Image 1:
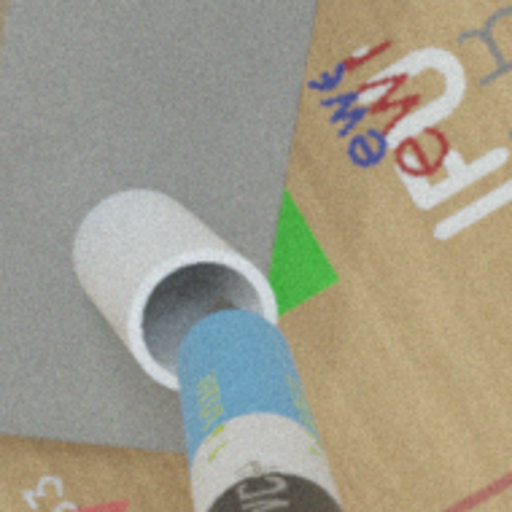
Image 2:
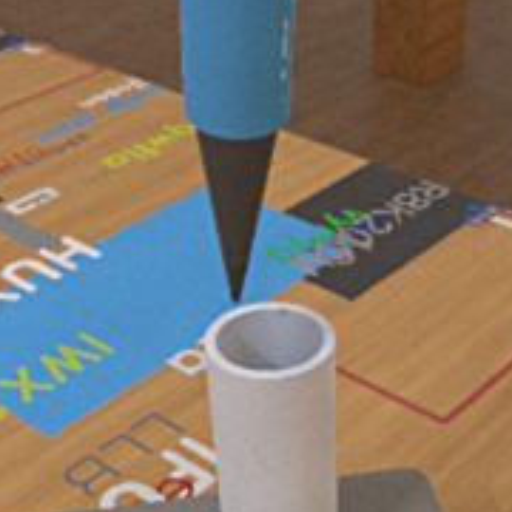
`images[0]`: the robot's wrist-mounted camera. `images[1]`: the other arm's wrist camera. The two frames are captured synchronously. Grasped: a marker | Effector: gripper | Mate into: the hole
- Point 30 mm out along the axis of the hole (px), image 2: (259,141)
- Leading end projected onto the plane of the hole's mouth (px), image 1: (206,287)
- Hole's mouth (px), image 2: (269,338)
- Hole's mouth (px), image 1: (202,321)
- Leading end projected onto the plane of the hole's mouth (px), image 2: (239,343)

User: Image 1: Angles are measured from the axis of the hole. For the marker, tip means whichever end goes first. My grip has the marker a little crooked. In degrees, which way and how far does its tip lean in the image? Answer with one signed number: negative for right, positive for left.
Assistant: -9.0°
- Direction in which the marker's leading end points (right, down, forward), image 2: [-0.06, 0.67, 0.74]
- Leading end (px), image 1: (219,299)

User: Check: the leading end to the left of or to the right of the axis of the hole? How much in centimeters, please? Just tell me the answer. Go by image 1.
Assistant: Right, 0.02 cm
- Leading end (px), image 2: (235,299)

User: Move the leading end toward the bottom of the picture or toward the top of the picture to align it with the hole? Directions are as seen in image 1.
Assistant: Down

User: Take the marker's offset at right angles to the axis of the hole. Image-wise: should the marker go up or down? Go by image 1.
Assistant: Down
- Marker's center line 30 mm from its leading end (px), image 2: (237,105)

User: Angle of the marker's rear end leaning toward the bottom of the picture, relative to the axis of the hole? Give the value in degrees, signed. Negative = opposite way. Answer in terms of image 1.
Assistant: 2.0

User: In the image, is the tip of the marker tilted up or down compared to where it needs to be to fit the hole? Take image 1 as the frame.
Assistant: up
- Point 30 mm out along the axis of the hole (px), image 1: (257,380)

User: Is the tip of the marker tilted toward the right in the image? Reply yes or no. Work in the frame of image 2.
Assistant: no

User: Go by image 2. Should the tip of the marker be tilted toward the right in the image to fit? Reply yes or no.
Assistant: yes

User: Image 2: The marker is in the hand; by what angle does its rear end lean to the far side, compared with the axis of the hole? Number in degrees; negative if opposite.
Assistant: -8.4

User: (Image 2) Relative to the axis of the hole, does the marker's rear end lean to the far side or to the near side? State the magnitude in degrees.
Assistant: Near side, 8.4 deg
